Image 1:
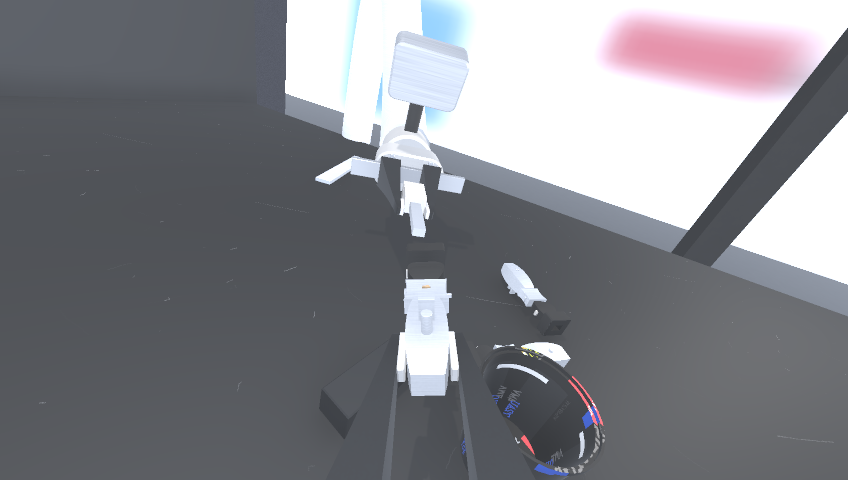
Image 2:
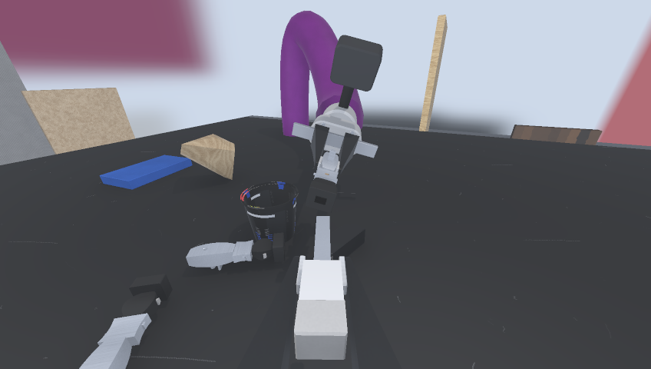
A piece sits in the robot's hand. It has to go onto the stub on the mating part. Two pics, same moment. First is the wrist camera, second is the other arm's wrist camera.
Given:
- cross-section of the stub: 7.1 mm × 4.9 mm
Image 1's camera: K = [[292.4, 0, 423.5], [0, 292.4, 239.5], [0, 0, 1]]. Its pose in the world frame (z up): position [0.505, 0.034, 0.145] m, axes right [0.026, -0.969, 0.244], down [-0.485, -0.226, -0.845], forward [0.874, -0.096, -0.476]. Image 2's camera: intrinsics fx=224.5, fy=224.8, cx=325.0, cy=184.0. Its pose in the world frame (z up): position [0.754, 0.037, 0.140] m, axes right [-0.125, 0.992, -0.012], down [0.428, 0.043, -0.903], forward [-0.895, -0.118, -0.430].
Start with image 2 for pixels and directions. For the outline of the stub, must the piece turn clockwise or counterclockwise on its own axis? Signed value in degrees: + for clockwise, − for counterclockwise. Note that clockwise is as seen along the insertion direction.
14
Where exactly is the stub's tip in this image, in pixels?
(322, 219)
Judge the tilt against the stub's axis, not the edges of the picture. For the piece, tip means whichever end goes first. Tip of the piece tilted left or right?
Left
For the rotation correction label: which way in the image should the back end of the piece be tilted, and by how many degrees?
Left, 6°
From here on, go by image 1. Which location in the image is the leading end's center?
(425, 257)
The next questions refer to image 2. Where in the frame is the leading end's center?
(320, 200)
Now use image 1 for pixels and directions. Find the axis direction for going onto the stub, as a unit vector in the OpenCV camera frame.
[-0.09, -0.51, 0.85]
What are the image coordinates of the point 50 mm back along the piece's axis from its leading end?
(426, 326)
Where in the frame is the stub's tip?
(418, 232)
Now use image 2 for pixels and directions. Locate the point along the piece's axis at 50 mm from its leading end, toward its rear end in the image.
(328, 167)
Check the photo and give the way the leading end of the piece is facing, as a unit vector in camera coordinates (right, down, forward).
[-0.11, 0.49, -0.87]
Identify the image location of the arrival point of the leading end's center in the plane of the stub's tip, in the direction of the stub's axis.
(319, 220)
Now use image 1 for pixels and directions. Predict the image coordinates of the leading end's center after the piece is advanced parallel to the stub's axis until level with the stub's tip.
(421, 234)
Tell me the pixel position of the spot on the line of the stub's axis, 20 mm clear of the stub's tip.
(422, 252)
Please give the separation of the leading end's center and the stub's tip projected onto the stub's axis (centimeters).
2.30 cm
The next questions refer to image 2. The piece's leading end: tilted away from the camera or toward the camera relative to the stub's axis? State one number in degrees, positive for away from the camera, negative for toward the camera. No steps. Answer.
4
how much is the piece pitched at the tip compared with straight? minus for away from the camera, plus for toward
-4°
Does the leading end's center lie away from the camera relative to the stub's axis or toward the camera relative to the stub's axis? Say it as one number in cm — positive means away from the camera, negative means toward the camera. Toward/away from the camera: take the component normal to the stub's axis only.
0.08
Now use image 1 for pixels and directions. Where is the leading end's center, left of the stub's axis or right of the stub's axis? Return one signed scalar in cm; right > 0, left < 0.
0.14
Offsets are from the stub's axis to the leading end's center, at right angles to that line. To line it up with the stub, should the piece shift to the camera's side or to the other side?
the camera's side
